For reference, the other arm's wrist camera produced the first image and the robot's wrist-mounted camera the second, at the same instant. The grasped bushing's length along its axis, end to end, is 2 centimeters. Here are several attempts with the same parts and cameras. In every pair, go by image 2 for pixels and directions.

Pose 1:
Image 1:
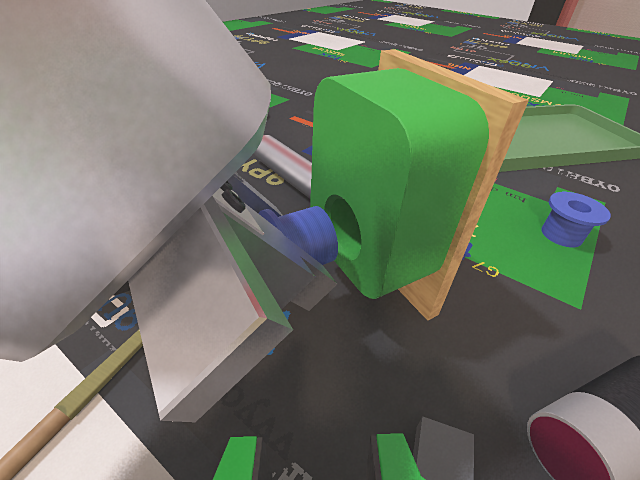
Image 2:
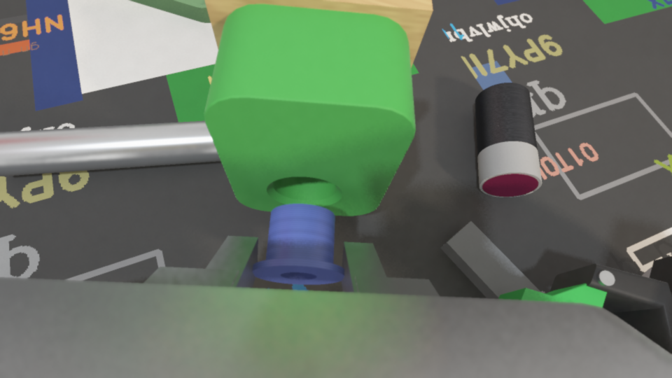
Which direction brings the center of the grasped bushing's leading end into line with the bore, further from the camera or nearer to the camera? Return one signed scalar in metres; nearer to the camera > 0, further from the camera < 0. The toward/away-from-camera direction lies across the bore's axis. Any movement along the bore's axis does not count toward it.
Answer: 0.0000
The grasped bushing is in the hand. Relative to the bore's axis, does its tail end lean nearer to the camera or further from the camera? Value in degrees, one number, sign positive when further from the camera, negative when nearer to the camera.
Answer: 0
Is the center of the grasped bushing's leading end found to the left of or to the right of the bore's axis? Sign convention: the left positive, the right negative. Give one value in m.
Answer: 0.0000
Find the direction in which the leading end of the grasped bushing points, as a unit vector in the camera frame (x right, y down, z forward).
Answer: [0.03, -0.90, 0.42]

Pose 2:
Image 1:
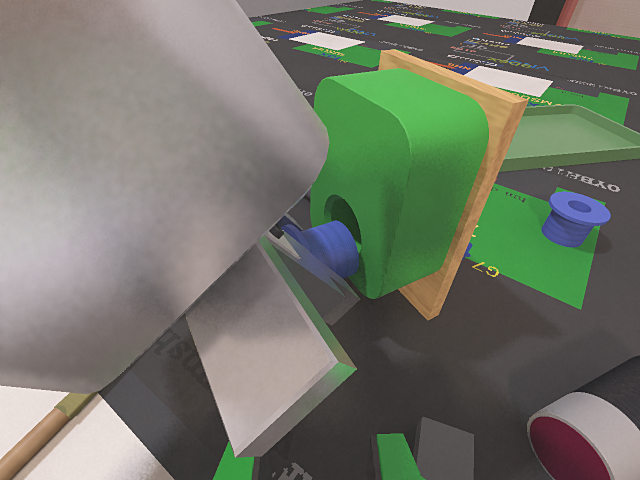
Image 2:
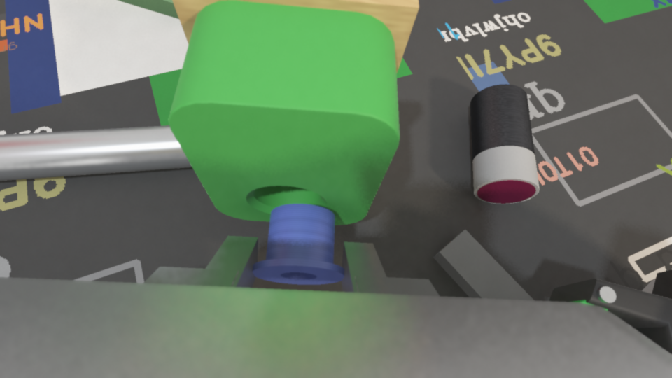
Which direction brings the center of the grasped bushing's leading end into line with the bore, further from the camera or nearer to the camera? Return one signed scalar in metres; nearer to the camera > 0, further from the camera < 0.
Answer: 0.0047
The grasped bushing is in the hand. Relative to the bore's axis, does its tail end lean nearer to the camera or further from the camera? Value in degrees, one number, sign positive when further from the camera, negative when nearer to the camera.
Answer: 0
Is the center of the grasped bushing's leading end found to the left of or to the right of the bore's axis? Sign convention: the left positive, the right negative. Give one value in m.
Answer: -0.0057
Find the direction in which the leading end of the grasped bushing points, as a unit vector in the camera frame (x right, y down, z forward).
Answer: [0.03, -0.90, 0.42]

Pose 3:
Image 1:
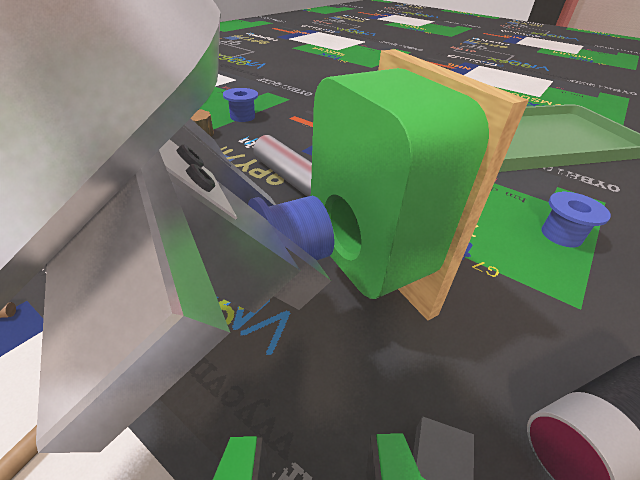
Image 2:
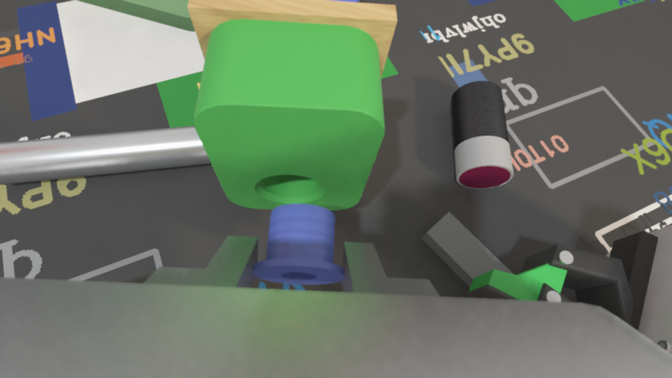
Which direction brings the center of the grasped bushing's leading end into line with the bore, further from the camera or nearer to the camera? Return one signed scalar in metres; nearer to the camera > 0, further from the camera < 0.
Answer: -0.0092
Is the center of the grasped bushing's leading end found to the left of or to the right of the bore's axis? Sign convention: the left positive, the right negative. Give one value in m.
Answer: -0.0049
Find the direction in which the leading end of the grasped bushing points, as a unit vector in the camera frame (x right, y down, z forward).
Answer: [0.03, -0.90, 0.42]

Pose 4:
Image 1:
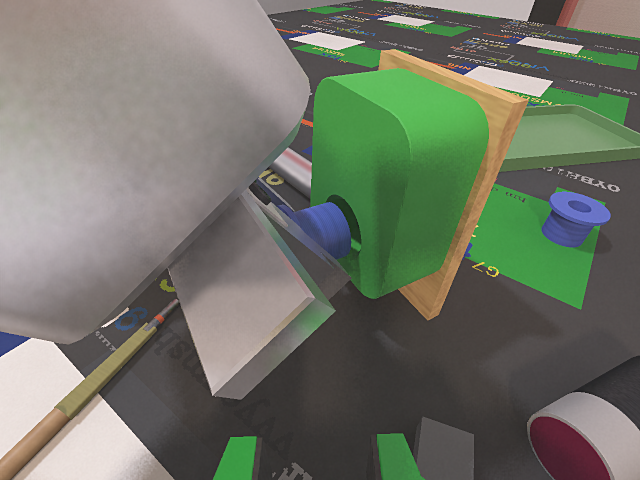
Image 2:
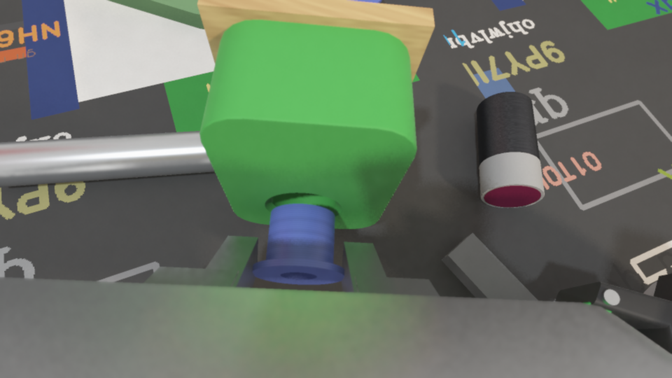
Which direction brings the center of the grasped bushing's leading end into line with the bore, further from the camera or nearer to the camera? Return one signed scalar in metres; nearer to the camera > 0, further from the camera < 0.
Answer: -0.0001
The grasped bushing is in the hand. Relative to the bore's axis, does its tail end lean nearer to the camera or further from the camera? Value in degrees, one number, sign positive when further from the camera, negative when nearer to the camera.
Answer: 0
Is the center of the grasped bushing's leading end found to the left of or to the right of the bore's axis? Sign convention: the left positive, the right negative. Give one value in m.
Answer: 0.0000
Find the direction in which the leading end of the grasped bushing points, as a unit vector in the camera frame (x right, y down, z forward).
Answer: [0.03, -0.90, 0.42]

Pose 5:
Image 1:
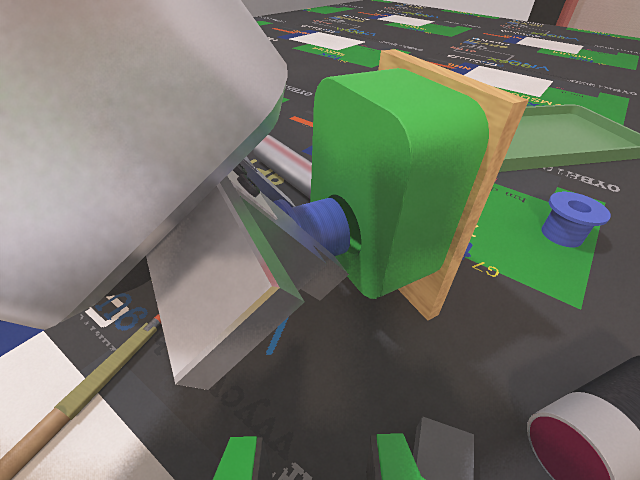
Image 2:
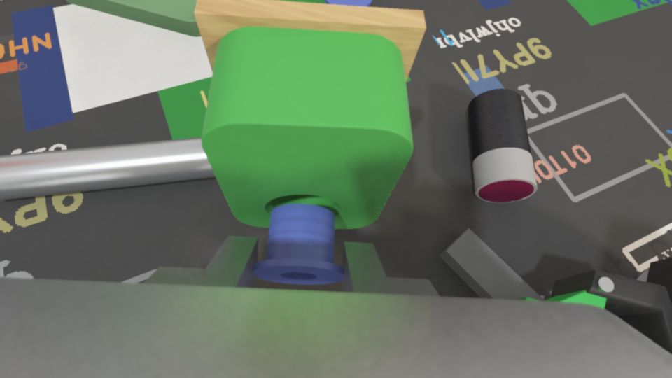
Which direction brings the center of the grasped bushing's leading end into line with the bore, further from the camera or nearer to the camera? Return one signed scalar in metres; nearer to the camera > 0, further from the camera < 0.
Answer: -0.0021
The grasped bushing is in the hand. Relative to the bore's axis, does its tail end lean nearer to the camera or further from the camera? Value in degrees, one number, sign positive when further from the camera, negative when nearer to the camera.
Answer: 0
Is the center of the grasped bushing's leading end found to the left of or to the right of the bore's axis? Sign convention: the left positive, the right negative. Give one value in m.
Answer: 0.0000
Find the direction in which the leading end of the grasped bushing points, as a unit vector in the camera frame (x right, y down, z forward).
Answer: [0.03, -0.90, 0.42]

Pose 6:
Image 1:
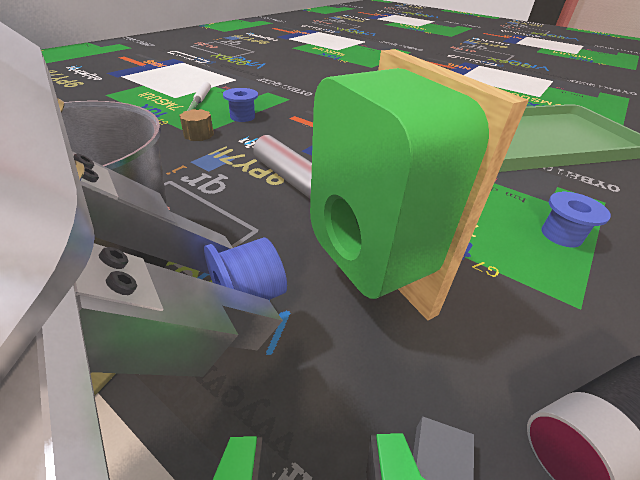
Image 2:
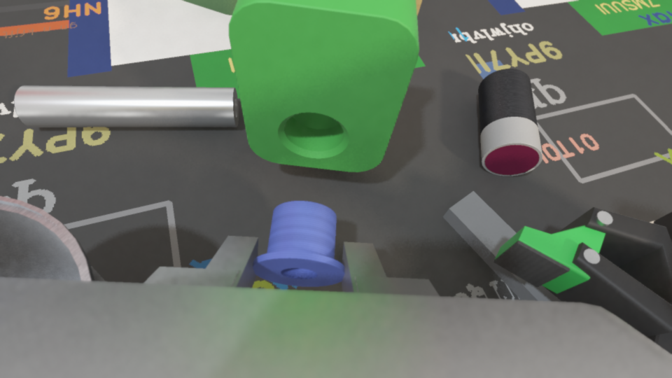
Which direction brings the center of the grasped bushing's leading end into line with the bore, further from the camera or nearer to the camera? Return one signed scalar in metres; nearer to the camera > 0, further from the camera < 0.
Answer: 0.0068
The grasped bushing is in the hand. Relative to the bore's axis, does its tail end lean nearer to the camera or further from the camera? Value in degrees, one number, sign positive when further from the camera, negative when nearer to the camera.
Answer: 1
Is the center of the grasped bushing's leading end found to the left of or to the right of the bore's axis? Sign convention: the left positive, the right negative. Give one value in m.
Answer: -0.0008
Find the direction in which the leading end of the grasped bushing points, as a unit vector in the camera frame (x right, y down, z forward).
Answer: [0.05, -0.86, 0.51]
